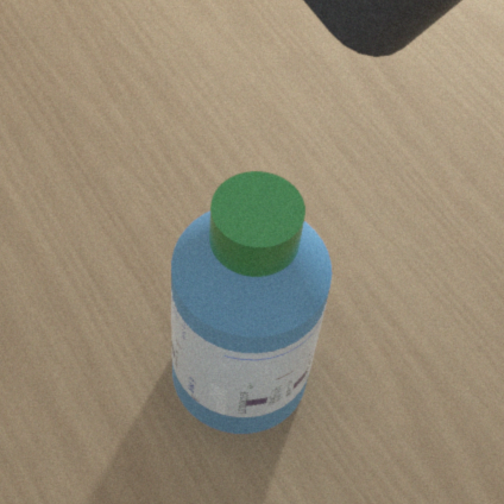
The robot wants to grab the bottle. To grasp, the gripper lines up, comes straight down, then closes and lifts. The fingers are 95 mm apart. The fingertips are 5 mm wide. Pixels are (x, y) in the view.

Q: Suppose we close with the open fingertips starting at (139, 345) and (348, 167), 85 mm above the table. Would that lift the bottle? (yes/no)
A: yes
